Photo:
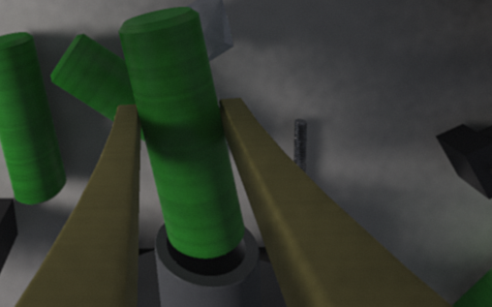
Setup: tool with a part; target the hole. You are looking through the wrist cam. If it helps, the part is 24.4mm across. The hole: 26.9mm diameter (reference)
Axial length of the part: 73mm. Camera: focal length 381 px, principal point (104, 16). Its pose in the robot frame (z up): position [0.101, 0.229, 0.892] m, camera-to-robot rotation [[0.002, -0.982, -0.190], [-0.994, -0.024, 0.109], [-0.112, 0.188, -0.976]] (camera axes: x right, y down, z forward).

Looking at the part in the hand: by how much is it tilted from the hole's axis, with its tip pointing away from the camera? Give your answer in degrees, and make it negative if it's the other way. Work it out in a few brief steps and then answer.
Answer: If it were straight, the part would be seen about 50° from end-on
It's seen about 52° from end-on
Its tail end leans 52 - 50 = 2° further from the camera, so its tip points nearer to the camera
=> -2

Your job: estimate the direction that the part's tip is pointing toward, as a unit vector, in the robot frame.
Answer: [-0.97, -0.24, 0.03]

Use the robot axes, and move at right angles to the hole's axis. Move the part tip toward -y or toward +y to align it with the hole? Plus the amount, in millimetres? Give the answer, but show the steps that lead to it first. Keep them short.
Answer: Move to the right ≈ -0.7 mm, along [0.12, -0.99, 0.09]
Move further from the camera ≈ 9.5 mm, along [0.01, -0.09, -1.00]
y: -0.7 × -0.99 + 9.5 × -0.09 = -0.2 mm
=> -y, 0.2 mm

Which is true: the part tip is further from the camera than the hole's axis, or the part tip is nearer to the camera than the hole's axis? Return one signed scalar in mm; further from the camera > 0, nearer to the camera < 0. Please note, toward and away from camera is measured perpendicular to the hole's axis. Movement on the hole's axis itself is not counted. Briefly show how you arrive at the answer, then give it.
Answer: Tip at (206, 233), hole at (205, 243)
Gap along the axis ≈ 12.1 mm
Pushed straight in, it lands at (208, 265)
Its miss has a component of 22.3 px nearer to the camera
Scale that way ≈ 2.36 px/mm
Offset = 22.3 / 2.36 = 9.4 mm
=> -9.4

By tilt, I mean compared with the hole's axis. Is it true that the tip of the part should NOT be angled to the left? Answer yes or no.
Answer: no

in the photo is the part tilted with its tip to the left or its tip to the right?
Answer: right

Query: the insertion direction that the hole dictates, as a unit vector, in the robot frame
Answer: [-0.99, -0.12, 0.00]

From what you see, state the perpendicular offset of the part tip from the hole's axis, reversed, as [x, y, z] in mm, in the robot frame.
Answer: [0.0, -0.2, -9.5]

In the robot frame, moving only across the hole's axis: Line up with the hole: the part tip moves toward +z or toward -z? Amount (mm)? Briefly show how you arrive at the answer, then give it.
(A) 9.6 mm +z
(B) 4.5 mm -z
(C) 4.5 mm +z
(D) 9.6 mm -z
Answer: Move to the right ≈ -0.7 mm, along [0.12, -0.99, 0.09]
Move further from the camera ≈ 9.5 mm, along [0.01, -0.09, -1.00]
z: -0.7 × 0.09 + 9.5 × -1.0 = -9.6 mm
=> D

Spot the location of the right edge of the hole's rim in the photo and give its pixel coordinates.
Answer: (245, 245)

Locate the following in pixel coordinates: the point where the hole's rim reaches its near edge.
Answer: (207, 276)

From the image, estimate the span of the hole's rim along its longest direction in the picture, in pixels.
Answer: 80 px

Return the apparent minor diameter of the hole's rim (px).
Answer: 58 px

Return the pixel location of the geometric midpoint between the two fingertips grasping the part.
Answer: (179, 113)

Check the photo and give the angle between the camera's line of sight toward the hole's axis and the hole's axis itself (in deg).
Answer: 49 degrees

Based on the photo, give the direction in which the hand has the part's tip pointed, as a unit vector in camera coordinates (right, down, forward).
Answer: [0.24, 0.96, 0.12]
